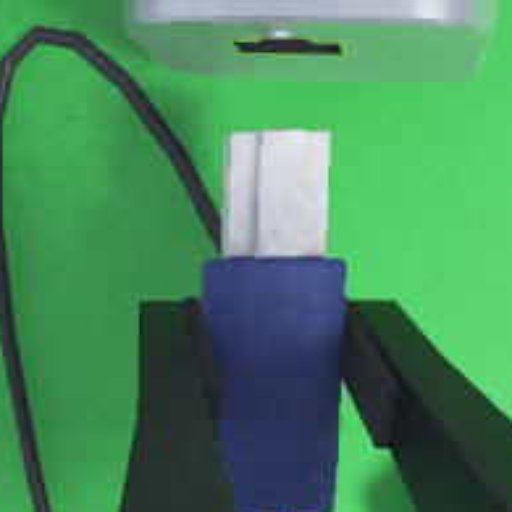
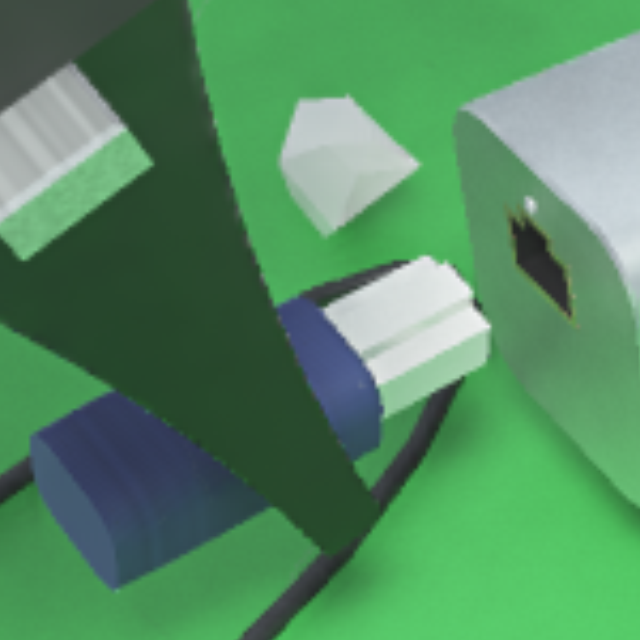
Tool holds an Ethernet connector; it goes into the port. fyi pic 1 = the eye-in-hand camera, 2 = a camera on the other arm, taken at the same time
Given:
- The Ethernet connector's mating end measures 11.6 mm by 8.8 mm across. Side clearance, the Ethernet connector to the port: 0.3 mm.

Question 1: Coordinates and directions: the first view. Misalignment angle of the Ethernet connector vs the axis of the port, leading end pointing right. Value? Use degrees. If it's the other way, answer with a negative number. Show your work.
Leading end at [275, 135]
30 mm back along its center line: [267, 377]
If it were straight, that would be at [243, 375]
The difference has a component of 24.0 px right
At about 8.06 px/mm, that's 24.0 / 8.06 = 3.0 mm
Its tail end leans asin(3.0 / 30) = 6° that way, so its leading end points left
Answer: -6

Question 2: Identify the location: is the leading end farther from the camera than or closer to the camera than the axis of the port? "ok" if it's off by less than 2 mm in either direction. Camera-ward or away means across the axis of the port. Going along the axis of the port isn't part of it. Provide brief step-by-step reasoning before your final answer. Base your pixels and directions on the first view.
The first view: leading end at [275, 135], port at [287, 47]
The second view: leading end at [458, 307], port at [540, 266]
Let g be the gap along the axis, d the offset away from the first view's camera, and s the offset to the right in the first view
s ≈ -0.1 mm
In the first view it looks 10.1 mm out along the axis: 0.98 g + 0.18 d = 10.1
In the second view it looks 0.4 mm across the axis (down is positive): 0.66 d + 0.75 s = 0.4
Solving: g = 10.2 mm, d = 0.7 mm
Answer: ok

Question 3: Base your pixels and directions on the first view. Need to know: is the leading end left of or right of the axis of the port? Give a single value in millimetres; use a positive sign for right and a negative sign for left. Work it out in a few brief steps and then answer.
Leading end at [275, 135], port at [287, 47]
Gap along the axis ≈ 10.2 mm
Pushed straight in, it lands at [287, 48]
Its miss has a component of 0.6 px left
Scale that way ≈ 8.53 px/mm
Offset = 0.6 / 8.53 = 0.1 mm
Answer: -0.1

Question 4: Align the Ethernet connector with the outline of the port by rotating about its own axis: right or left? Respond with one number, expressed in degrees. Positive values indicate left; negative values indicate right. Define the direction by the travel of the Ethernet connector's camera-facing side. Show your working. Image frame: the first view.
Across its leading end, its midline runs from [227, 135] to [323, 134]
Matched to the port, that would run from [227, 137] to [324, 132]
So it's rolled about 16° right
Answer: 16
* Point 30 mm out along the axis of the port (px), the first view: [254, 296]
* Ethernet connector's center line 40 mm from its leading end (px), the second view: [130, 482]
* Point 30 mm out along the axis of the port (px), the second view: [291, 378]
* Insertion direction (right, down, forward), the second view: [0.81, -0.38, 0.45]
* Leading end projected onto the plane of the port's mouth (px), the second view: [540, 270]
